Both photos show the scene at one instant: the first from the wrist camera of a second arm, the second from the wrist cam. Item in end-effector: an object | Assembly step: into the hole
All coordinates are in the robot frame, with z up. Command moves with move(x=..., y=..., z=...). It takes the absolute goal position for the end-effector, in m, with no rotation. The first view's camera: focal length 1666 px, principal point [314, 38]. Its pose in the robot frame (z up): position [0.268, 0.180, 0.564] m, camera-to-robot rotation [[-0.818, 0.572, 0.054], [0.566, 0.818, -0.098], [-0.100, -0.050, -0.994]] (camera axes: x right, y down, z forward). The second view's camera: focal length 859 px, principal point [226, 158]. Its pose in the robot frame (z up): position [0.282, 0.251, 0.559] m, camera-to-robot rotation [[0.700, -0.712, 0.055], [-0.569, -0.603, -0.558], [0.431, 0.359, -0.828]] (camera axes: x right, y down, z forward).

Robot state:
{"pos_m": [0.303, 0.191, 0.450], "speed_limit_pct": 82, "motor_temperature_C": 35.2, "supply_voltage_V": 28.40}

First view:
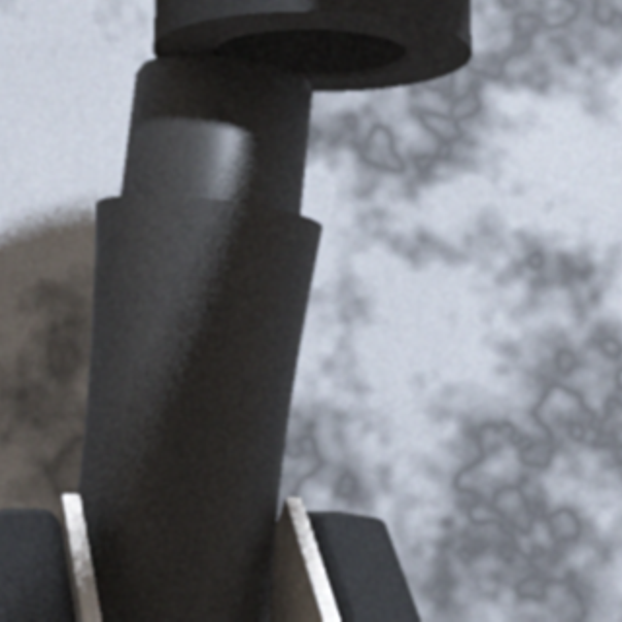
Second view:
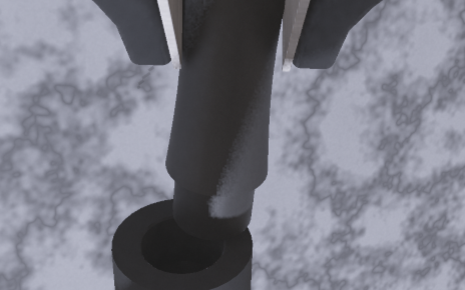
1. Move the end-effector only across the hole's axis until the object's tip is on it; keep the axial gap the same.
move(x=0.297, y=0.194, z=0.453)
